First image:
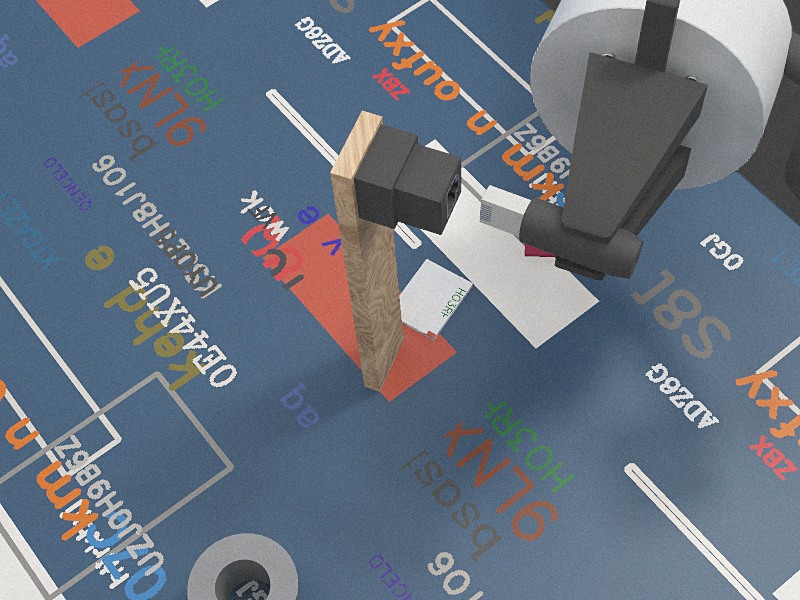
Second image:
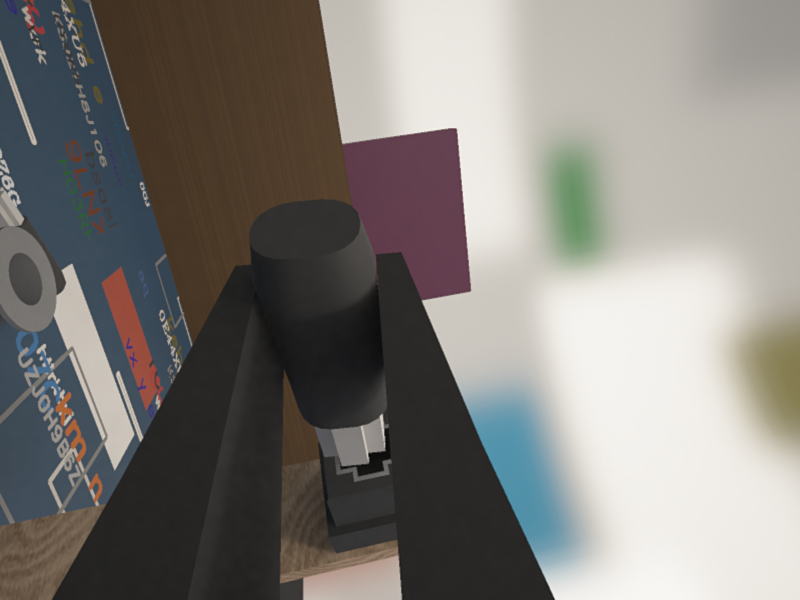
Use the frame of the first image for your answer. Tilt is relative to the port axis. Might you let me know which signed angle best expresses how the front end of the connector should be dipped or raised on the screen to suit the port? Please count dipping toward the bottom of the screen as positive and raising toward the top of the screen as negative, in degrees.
+3°
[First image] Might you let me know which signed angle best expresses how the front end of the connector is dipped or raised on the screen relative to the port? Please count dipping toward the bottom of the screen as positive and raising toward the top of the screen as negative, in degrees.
-3°
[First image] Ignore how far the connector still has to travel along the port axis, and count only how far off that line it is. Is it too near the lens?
No
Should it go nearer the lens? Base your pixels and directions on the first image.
Yes
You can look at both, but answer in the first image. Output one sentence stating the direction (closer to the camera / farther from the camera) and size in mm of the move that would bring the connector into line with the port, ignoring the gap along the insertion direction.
Move it 3 mm closer to the camera.
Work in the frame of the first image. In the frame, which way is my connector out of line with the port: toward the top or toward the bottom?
top
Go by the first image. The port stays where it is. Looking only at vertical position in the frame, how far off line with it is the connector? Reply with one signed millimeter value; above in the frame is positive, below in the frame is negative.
+1 mm
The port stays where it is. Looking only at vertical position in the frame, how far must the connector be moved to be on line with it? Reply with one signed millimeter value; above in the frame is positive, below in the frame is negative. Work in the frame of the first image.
-1 mm
